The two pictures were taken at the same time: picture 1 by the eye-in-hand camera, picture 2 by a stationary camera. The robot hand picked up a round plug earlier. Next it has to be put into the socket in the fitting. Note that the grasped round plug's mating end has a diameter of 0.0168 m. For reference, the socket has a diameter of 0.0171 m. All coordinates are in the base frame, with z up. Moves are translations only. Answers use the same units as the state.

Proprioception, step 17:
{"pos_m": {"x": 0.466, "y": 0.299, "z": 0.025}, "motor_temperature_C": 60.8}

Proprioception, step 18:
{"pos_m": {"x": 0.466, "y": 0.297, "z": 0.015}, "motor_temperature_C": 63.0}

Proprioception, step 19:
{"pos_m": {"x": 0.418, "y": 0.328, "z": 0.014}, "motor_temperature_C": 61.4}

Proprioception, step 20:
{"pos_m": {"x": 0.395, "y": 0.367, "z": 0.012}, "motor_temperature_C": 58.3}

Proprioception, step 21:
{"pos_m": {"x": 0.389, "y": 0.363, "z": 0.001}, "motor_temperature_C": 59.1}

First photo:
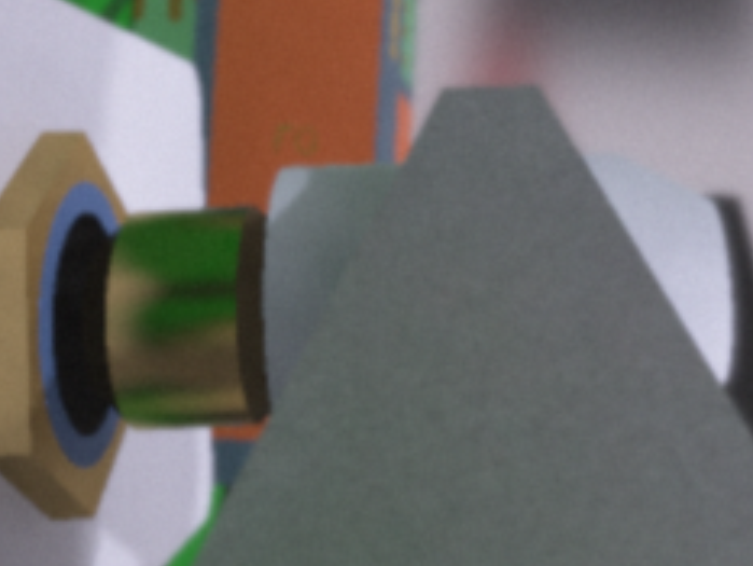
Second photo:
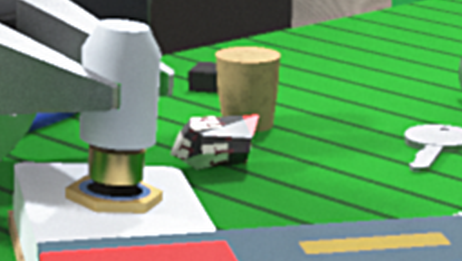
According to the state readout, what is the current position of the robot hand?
{"x": 0.389, "y": 0.363, "z": 0.001}

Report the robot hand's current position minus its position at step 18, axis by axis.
{"x": -0.077, "y": 0.066, "z": -0.014}

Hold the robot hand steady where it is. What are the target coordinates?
{"x": 0.389, "y": 0.363, "z": 0.001}
